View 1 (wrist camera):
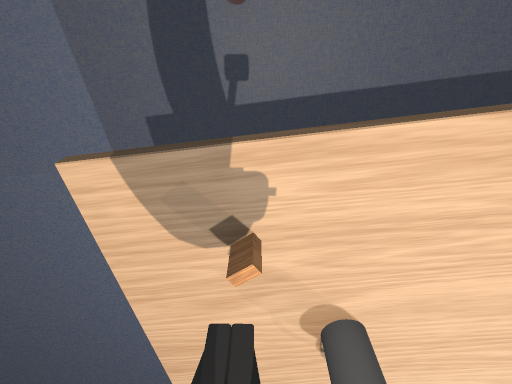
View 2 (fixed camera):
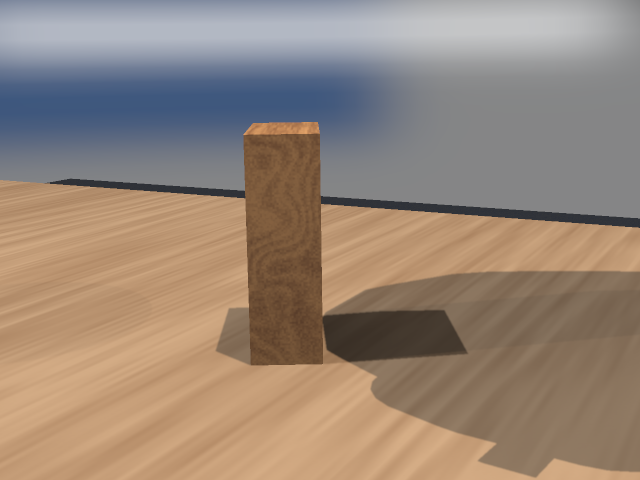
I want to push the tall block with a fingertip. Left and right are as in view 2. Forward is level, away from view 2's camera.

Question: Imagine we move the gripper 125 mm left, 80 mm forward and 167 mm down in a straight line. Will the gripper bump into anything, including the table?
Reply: No.
